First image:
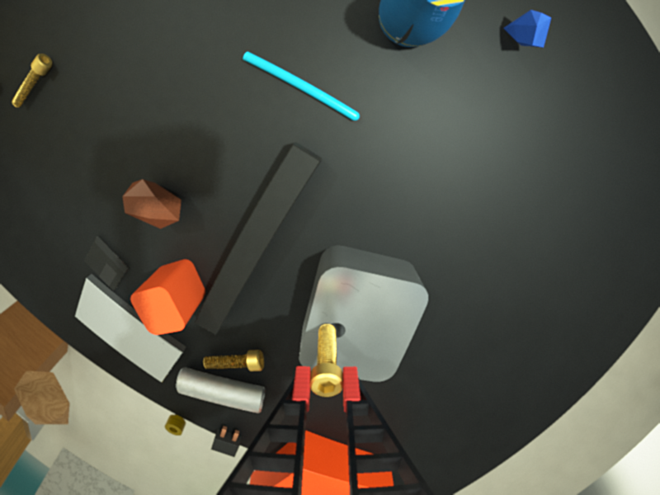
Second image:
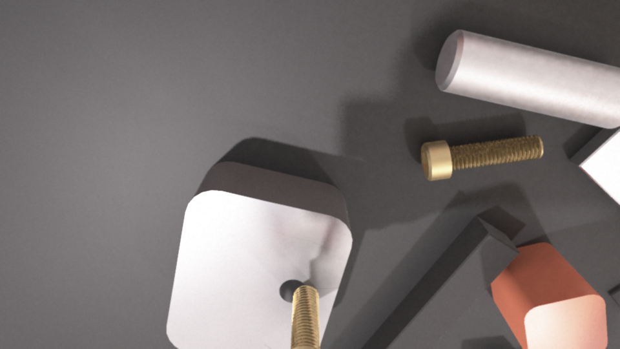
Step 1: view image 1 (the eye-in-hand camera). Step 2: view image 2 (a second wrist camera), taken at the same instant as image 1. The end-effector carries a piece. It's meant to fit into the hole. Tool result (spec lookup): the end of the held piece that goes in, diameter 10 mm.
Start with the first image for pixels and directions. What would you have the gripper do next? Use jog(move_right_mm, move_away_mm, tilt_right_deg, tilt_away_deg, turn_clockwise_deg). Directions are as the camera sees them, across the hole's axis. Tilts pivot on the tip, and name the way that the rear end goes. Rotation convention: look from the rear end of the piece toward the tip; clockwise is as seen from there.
jog(5.0, 0.9, 0, 0, 0)
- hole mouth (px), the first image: (335, 330)
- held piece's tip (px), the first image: (327, 330)
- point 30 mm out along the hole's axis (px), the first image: (336, 365)
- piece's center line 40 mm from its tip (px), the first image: (326, 379)
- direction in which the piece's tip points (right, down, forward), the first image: [0.00, -0.37, 0.93]
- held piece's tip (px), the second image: (305, 295)
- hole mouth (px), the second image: (293, 291)
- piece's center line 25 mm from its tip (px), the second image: (305, 340)
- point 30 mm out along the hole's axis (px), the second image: (290, 345)
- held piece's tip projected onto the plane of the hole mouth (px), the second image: (305, 293)
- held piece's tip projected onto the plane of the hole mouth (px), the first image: (327, 329)
